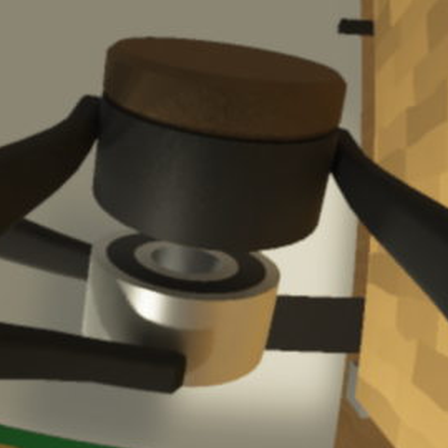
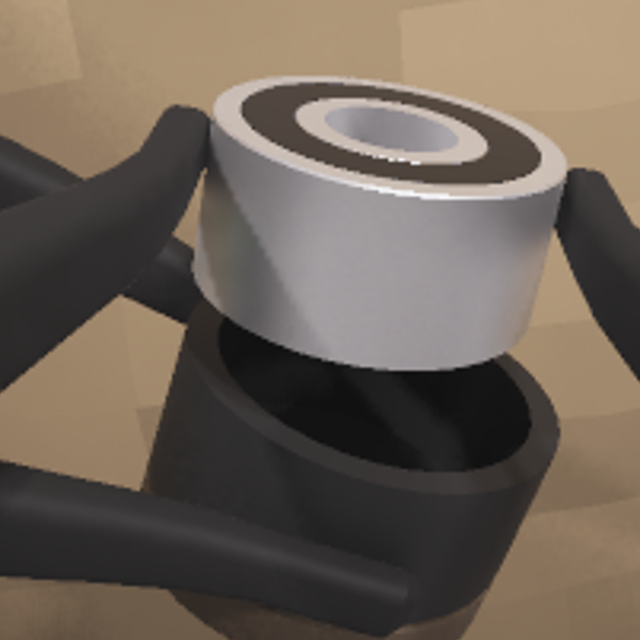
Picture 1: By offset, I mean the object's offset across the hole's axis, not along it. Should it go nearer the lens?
No
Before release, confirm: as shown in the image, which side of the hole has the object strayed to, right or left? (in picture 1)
Left
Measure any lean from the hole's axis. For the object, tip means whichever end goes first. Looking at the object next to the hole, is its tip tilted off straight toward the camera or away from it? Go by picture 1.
Its tip is tilted off away from the camera.
